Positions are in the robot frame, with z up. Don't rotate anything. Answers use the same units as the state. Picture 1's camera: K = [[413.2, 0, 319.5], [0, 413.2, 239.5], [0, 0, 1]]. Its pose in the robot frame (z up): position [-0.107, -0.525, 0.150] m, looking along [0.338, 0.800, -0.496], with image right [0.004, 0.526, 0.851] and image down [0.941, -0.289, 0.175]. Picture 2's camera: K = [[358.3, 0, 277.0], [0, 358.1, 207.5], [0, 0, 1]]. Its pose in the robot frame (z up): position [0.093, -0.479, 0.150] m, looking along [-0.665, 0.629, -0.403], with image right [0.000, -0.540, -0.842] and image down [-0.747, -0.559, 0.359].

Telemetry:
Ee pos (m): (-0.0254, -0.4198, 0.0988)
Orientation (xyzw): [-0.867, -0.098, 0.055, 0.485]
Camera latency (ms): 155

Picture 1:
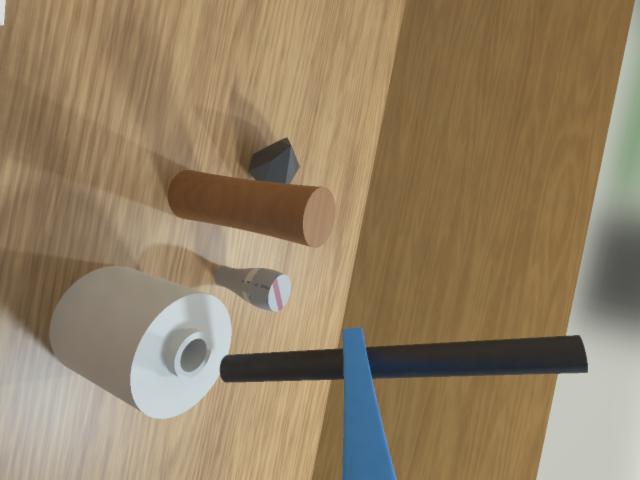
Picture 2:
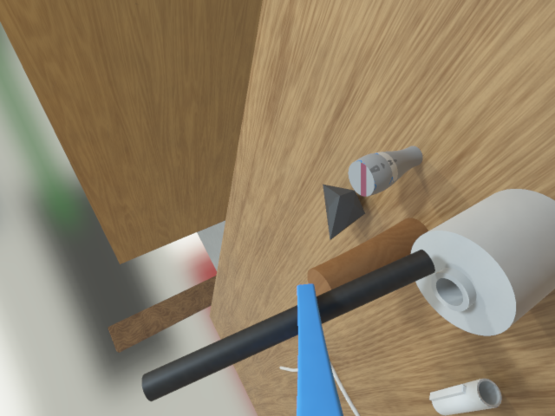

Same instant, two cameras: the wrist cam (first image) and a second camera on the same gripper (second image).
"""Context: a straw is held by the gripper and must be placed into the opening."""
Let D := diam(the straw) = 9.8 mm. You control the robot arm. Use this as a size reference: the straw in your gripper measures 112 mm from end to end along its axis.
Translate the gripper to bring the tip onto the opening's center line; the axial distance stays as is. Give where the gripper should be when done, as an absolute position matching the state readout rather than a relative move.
(-0.0359, -0.4303, 0.0988)
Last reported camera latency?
155 ms
